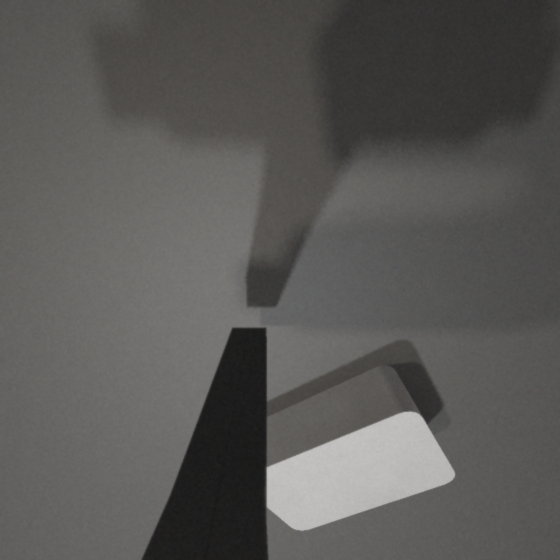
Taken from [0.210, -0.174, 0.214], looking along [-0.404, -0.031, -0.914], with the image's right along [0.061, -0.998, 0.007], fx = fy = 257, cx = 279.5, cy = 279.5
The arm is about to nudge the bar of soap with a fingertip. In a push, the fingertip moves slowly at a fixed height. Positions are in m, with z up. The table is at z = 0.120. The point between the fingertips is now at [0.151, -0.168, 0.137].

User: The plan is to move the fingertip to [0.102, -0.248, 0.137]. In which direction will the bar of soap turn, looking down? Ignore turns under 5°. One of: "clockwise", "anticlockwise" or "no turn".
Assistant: clockwise
